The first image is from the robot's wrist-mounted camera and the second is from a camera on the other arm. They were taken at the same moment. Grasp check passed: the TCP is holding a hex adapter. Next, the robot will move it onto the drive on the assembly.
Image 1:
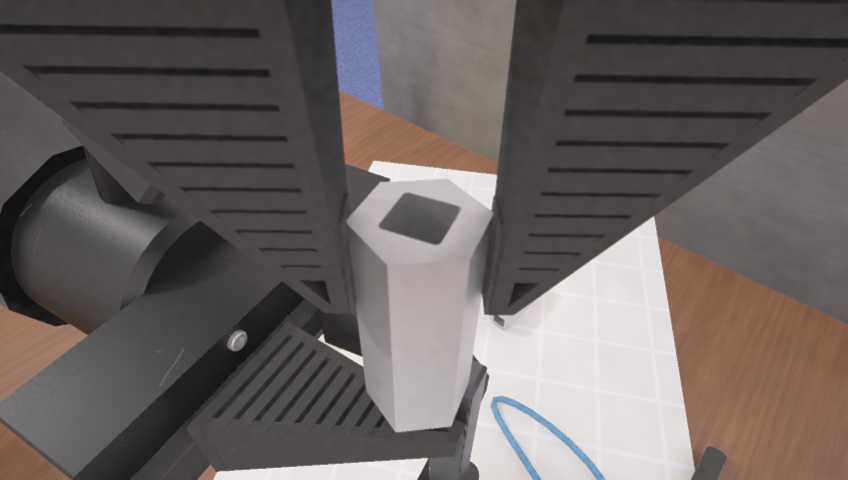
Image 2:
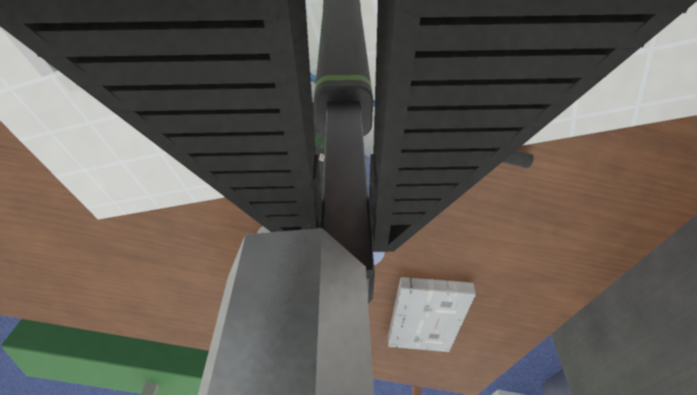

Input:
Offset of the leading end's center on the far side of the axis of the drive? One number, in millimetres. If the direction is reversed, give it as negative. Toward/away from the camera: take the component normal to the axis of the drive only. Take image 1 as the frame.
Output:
-4.9
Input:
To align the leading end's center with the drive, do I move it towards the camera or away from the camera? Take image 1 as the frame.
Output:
Away
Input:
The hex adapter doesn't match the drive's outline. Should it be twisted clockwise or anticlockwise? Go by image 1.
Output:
clockwise
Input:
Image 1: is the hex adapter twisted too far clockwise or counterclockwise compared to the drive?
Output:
counterclockwise
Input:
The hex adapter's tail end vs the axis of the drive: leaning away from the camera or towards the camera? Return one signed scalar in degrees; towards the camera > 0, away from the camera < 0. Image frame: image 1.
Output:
-0.1
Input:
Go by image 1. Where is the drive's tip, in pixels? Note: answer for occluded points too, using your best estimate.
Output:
(461, 371)
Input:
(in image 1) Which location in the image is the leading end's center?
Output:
(418, 387)
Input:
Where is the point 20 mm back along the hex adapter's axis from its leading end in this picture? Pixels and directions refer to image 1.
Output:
(419, 330)
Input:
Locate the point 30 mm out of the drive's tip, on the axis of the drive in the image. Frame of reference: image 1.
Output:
(472, 279)
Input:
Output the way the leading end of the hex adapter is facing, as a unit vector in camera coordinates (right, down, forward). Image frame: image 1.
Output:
[-0.02, 0.75, 0.66]
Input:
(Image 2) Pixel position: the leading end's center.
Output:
(296, 270)
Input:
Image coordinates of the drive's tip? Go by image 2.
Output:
(347, 291)
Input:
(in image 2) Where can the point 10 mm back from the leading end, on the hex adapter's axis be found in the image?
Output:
(290, 327)
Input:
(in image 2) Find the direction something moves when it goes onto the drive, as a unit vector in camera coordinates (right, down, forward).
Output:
[-0.02, -0.67, 0.74]
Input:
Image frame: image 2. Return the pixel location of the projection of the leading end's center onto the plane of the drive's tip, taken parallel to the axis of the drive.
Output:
(296, 269)
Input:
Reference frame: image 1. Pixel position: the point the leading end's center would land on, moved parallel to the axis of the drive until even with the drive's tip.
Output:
(418, 387)
